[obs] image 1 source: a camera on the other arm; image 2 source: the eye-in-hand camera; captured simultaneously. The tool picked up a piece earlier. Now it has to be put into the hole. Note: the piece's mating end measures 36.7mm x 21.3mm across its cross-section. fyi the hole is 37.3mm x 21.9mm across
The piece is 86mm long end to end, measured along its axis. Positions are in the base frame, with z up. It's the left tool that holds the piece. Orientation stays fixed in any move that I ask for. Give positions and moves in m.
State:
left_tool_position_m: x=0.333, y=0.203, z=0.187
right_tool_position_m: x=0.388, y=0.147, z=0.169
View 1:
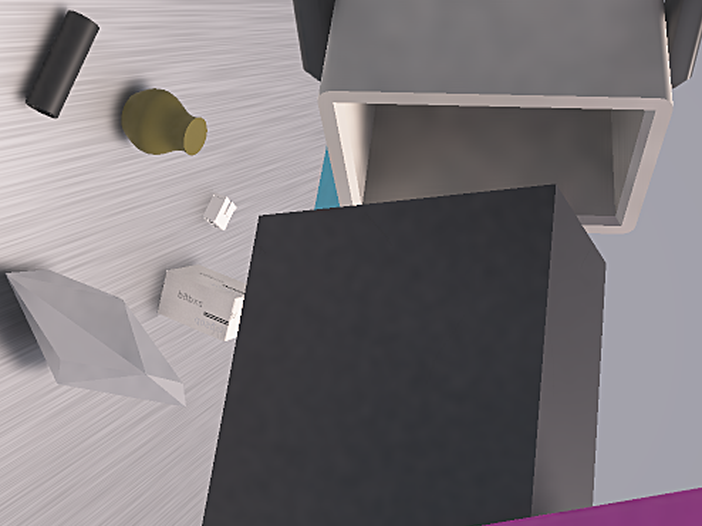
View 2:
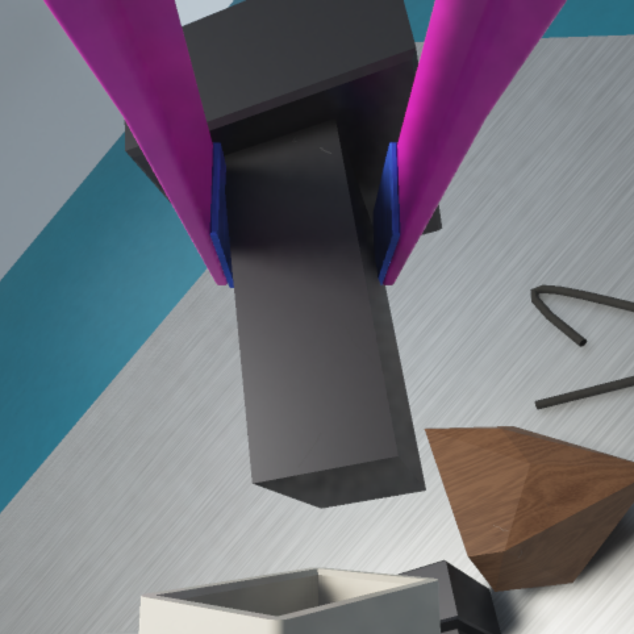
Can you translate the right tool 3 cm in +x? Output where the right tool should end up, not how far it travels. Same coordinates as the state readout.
x=0.418, y=0.147, z=0.169
